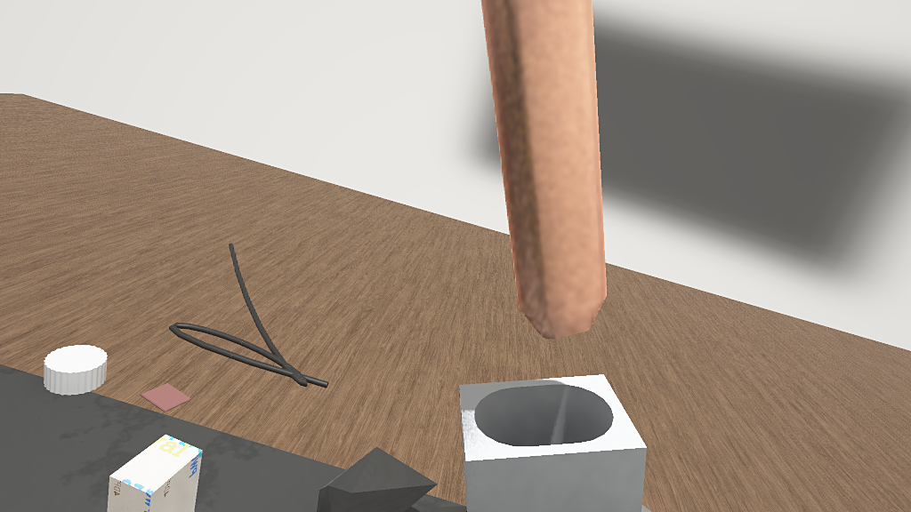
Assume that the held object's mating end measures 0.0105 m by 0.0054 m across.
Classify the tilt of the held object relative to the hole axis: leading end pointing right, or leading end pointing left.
Right
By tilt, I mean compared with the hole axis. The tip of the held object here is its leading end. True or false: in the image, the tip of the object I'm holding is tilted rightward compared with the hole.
True
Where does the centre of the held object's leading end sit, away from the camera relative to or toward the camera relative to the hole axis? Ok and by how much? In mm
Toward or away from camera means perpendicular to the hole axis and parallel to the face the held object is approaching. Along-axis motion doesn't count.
3.2 mm away
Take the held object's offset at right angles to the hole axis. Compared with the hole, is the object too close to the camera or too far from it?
Too far
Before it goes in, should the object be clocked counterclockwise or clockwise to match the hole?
clockwise
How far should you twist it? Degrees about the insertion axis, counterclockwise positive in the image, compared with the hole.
-9
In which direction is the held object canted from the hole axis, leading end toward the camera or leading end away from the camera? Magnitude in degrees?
4° away
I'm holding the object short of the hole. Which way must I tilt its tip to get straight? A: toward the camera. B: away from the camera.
A
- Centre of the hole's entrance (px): (542, 412)
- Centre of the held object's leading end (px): (565, 328)
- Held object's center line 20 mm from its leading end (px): (550, 163)
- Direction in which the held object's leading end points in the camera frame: [0.15, 0.92, 0.36]
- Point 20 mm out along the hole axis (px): (543, 255)
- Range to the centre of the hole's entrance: 6.5 cm
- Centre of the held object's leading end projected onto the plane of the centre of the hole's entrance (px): (563, 398)
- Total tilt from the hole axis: 6°
